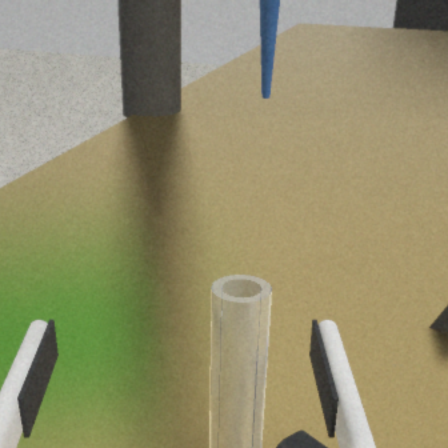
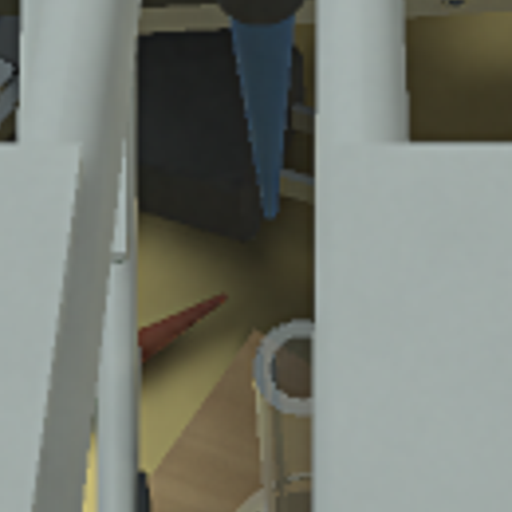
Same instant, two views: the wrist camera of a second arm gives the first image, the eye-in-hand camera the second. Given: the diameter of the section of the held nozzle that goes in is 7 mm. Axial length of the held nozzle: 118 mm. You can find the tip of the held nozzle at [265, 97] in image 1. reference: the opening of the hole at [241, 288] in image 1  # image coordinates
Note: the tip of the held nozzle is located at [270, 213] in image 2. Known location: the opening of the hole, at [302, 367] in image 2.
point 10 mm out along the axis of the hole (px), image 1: [243, 241]
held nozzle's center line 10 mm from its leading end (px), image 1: [268, 34]
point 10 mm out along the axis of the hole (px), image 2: [301, 330]
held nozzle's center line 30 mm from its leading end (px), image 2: [264, 68]
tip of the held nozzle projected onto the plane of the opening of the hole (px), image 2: [279, 360]
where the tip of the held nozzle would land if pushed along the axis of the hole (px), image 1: [255, 290]
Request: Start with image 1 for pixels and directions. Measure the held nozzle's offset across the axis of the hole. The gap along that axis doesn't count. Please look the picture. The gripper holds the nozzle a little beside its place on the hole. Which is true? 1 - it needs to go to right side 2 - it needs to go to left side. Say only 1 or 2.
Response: 2
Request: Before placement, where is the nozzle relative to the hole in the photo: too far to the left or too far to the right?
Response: It's too far to the right.
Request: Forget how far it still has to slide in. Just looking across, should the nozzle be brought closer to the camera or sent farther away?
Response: farther away
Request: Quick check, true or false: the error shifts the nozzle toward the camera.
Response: True
